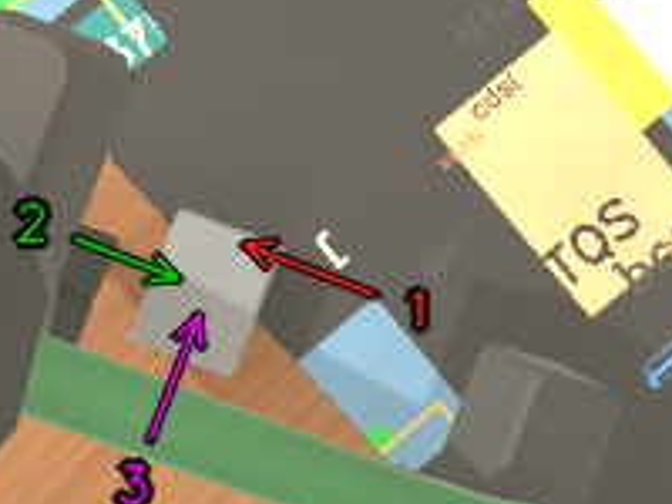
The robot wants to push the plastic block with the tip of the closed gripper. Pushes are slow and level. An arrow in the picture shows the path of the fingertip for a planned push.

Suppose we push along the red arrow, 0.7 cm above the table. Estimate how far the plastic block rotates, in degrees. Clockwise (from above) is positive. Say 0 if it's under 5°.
-26
